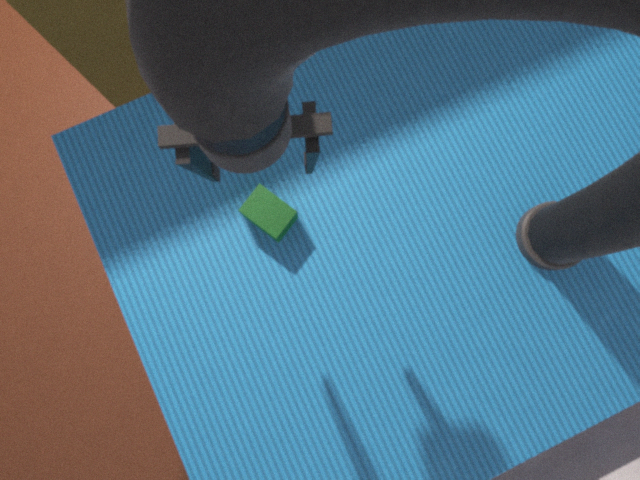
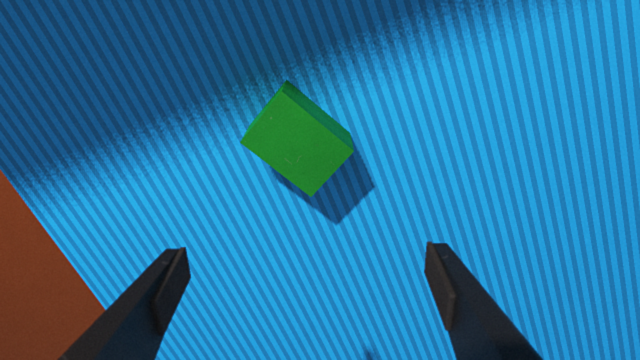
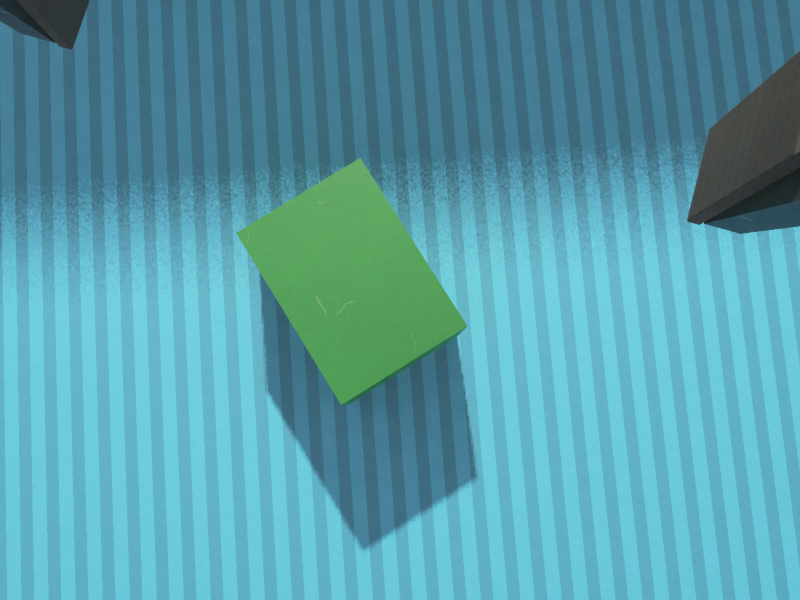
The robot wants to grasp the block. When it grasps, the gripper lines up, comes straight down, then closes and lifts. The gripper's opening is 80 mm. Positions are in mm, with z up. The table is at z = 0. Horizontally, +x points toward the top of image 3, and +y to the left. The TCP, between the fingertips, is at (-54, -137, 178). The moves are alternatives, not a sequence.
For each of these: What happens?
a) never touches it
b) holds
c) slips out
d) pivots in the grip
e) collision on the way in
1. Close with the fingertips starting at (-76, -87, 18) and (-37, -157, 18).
b
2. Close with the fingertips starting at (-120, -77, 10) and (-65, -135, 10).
e
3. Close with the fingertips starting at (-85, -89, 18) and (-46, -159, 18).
b
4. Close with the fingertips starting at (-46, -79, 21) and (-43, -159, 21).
b
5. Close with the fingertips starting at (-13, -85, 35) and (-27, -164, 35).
c
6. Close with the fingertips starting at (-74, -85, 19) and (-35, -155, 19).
b
